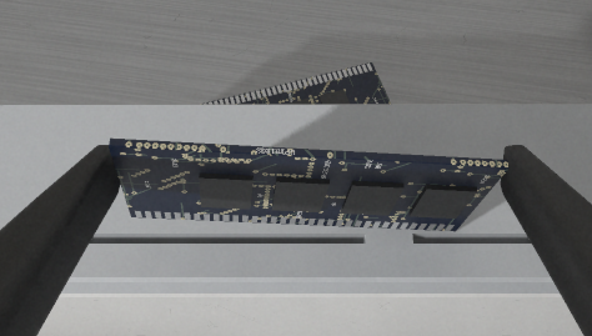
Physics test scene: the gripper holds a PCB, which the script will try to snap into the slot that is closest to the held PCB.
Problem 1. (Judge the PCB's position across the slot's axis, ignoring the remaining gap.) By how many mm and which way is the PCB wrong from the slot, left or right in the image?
20 mm right
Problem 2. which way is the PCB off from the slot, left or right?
right
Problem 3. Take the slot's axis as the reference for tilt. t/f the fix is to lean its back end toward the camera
false
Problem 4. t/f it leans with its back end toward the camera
true
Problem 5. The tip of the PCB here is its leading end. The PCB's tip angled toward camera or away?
away
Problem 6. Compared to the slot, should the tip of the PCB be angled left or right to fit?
Right.
